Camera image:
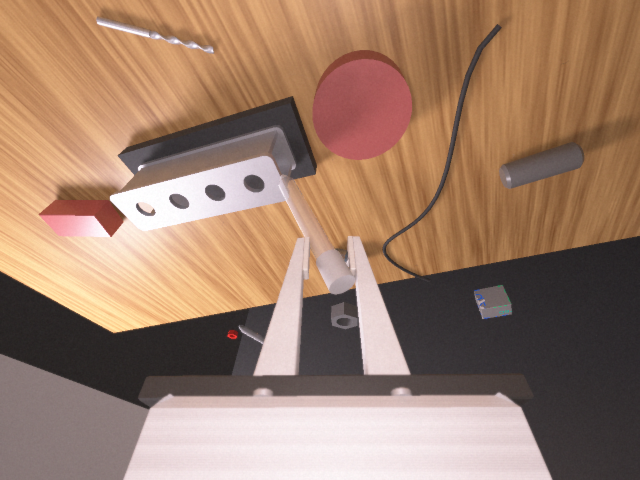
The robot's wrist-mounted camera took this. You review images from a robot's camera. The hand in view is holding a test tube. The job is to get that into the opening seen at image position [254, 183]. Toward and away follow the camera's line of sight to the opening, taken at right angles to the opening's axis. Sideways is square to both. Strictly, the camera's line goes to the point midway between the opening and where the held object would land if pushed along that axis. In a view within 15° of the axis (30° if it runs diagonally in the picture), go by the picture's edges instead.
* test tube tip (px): [282, 176]
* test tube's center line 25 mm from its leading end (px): [296, 200]
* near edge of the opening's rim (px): [256, 175]
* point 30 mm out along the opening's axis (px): [241, 216]
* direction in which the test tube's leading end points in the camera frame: [-0.37, -0.66, 0.66]
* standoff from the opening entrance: 2 mm
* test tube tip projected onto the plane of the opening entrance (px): [283, 174]
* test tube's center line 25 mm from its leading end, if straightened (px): [275, 203]
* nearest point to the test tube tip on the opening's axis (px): [253, 186]
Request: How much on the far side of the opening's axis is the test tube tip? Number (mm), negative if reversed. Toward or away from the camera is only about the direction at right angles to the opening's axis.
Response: -14
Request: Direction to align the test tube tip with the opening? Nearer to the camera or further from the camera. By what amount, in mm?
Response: 14 mm further
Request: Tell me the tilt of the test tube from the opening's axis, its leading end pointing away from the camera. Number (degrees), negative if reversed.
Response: 10
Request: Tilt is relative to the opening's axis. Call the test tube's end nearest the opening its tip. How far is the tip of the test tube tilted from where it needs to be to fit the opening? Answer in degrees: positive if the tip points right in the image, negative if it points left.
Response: -23°
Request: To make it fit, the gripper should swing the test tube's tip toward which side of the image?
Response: Right
